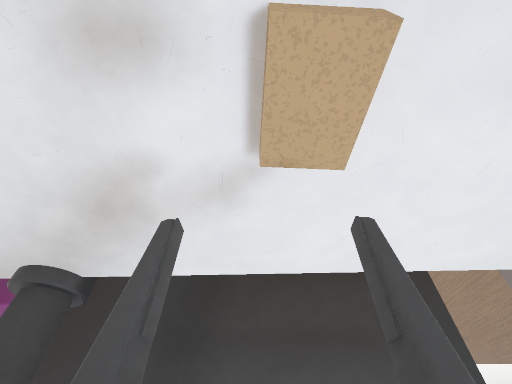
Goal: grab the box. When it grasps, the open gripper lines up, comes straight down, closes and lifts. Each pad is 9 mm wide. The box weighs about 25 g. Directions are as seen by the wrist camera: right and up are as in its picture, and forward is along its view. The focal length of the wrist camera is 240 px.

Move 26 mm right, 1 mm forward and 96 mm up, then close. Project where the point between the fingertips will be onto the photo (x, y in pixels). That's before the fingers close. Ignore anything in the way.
[326, 1]

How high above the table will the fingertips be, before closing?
9 mm

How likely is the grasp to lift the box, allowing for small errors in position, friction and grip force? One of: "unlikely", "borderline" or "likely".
borderline

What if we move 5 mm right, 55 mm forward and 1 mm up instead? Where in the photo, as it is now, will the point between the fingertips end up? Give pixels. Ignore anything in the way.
[270, 210]

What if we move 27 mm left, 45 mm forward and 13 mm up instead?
[219, 192]
